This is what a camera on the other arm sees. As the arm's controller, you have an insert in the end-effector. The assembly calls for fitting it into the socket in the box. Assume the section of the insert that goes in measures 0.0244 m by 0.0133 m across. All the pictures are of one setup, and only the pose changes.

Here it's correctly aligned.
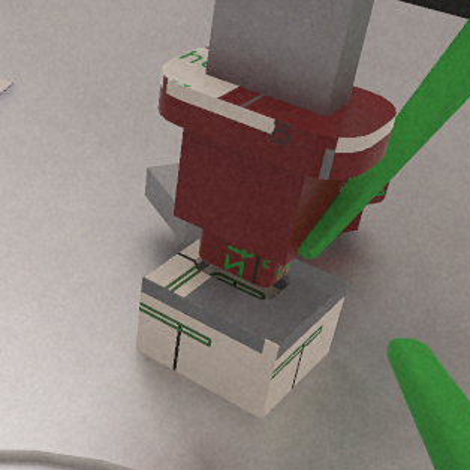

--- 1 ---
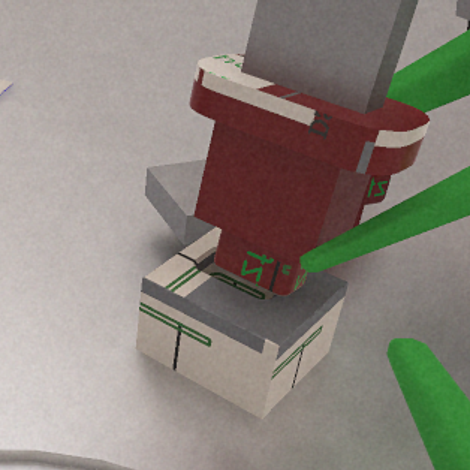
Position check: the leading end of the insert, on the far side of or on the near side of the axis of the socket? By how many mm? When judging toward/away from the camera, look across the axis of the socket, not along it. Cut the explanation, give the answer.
4 mm to the near side

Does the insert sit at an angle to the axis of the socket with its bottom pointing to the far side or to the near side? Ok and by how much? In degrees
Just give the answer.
8 deg to the near side

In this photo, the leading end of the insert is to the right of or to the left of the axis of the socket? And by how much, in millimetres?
5 mm right

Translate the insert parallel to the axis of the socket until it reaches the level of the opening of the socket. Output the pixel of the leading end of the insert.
(256, 282)

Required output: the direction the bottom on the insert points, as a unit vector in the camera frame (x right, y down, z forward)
[-0.15, 0.82, 0.55]

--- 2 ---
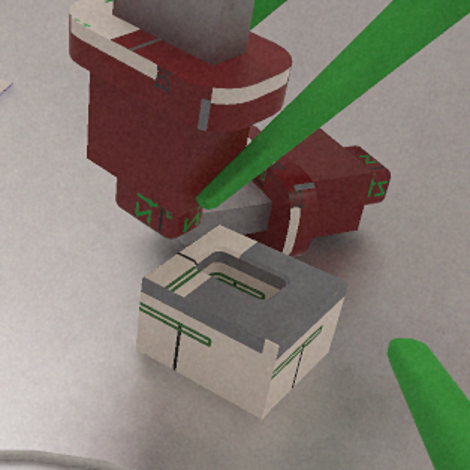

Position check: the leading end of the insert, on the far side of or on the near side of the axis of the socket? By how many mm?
4 mm to the far side

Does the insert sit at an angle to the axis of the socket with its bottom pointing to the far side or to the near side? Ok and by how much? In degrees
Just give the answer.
4 deg to the far side

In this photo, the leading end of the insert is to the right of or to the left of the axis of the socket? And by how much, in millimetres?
26 mm left

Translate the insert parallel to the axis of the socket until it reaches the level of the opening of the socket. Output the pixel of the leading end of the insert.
(153, 252)

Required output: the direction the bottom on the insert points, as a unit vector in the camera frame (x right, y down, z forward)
[-0.05, 0.71, 0.70]

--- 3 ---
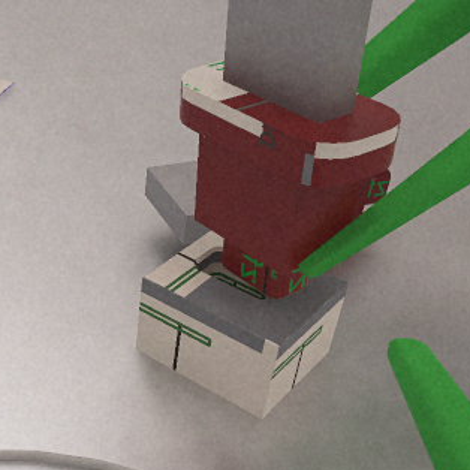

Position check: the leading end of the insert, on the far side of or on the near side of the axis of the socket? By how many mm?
2 mm to the near side

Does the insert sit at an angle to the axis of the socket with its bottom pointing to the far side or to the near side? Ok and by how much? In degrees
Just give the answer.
2 deg to the near side

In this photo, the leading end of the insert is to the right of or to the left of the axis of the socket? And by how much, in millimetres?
6 mm right

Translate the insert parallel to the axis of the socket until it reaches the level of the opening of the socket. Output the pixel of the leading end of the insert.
(262, 279)

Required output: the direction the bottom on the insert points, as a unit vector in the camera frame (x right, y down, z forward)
[0.01, 0.79, 0.62]

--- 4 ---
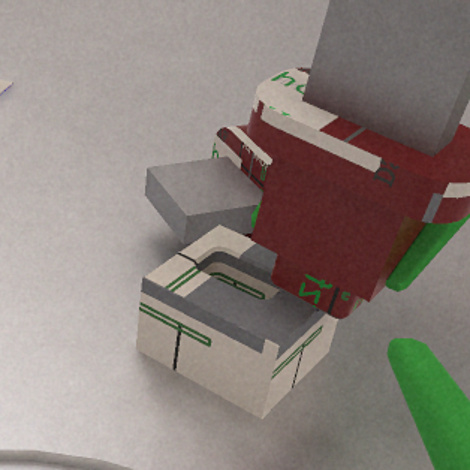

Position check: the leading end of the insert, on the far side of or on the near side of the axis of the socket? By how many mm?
4 mm to the near side

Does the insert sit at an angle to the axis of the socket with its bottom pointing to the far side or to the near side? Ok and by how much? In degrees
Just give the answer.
2 deg to the far side

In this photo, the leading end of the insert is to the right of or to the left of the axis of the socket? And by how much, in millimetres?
21 mm right

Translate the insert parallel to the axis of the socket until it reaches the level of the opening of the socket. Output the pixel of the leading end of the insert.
(314, 294)

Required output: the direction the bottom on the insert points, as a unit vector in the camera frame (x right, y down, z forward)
[-0.10, 0.72, 0.69]
